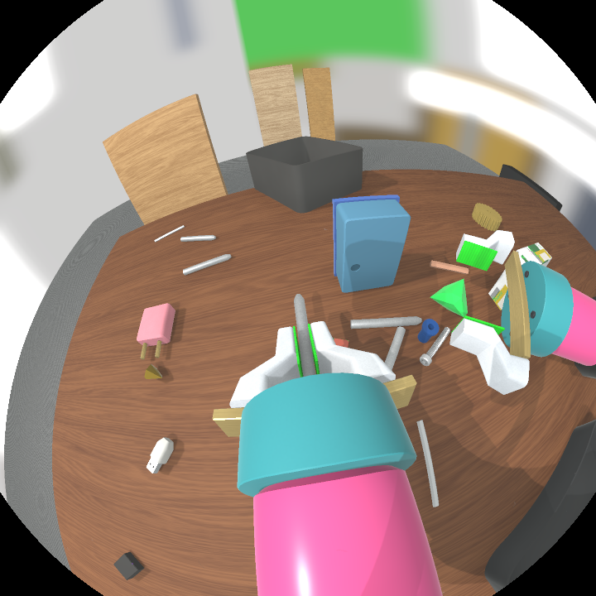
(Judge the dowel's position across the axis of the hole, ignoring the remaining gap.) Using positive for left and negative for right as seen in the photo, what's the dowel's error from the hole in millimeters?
+45 mm
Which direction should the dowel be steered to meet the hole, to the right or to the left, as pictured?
It should be steered to the right.
